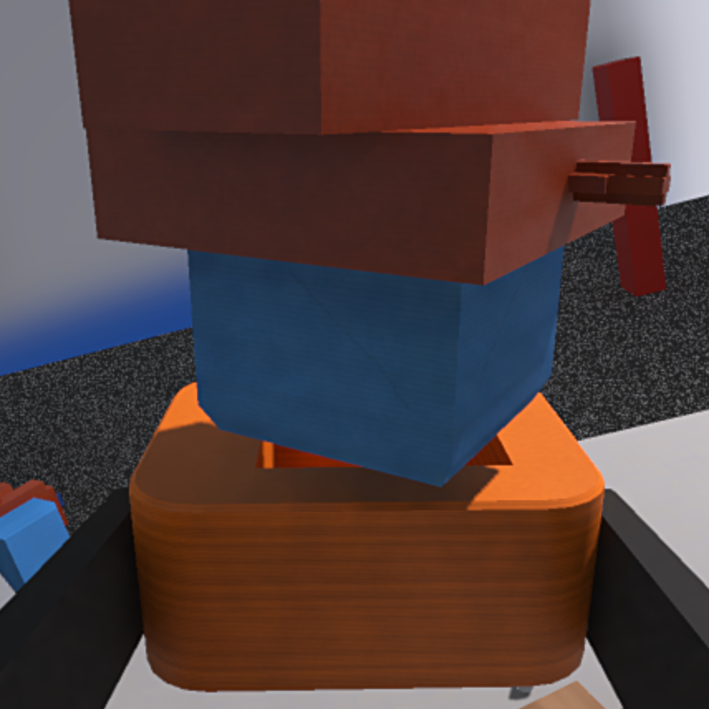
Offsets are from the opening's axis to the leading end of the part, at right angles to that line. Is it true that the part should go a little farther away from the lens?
Yes
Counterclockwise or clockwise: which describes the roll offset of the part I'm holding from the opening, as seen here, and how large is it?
Clockwise, 32°.
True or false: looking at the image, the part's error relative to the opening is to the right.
True
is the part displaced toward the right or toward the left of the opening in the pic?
toward the right
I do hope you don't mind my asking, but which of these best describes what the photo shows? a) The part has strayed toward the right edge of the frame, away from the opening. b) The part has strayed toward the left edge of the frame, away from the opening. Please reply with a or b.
a
